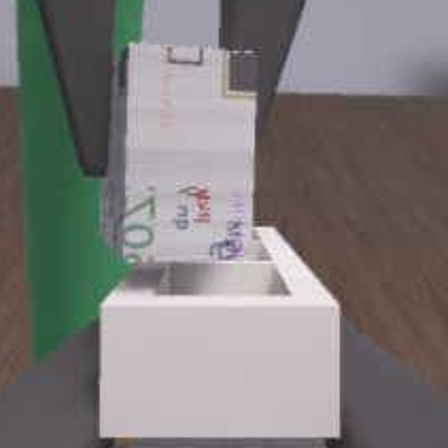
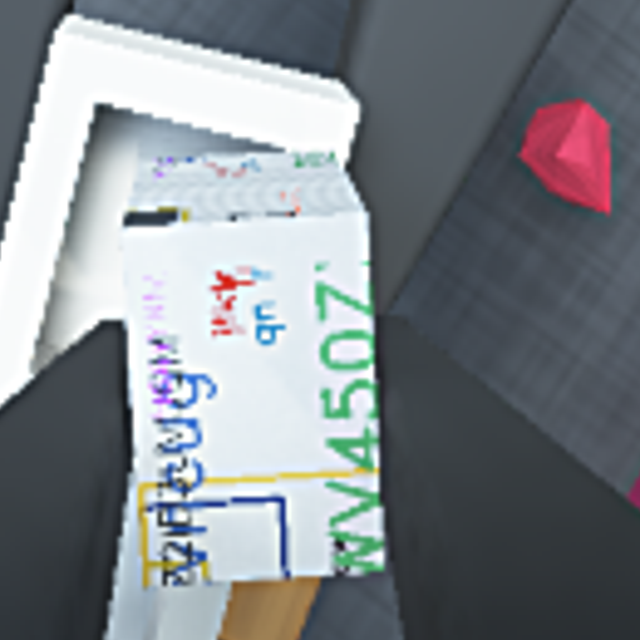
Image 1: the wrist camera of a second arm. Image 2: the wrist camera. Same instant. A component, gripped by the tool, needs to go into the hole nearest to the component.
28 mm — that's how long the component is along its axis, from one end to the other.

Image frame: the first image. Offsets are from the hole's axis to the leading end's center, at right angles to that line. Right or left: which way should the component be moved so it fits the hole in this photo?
right
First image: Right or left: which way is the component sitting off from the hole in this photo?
left
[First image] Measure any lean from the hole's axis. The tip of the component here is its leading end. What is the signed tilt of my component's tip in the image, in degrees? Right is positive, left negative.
-2°
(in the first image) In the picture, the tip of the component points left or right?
left
